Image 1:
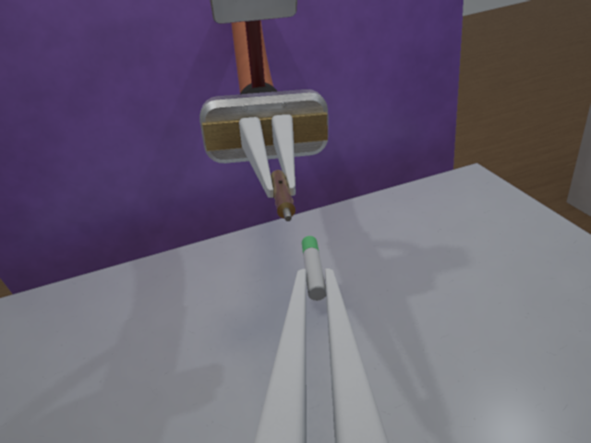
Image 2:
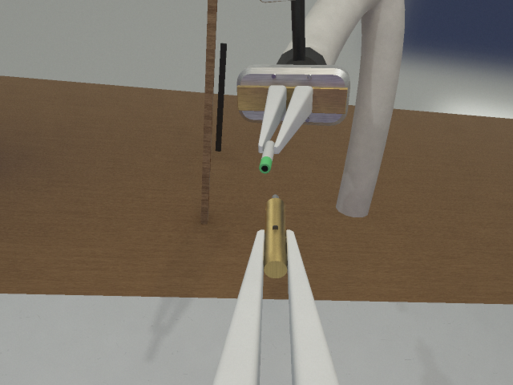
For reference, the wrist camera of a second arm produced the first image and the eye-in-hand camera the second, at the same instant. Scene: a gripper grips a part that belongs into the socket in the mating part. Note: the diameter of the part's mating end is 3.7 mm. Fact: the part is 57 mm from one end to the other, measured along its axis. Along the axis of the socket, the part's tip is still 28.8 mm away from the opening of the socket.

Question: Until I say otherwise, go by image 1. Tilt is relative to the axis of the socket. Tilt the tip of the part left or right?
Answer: Left
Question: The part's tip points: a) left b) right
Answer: b
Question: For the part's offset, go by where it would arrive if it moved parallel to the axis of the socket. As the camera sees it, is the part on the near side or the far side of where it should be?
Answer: the far side
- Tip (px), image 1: (288, 218)
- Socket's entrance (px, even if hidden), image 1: (309, 242)
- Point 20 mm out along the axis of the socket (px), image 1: (305, 220)
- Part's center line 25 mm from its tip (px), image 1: (283, 198)
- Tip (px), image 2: (275, 197)
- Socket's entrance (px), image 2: (264, 168)
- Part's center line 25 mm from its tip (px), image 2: (275, 223)
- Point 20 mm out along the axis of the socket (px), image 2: (261, 184)
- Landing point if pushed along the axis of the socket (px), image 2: (279, 173)
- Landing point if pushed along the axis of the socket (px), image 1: (290, 248)
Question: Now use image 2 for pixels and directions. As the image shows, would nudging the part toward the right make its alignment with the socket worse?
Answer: Yes
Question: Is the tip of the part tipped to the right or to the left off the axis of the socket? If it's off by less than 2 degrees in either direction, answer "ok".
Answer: Left
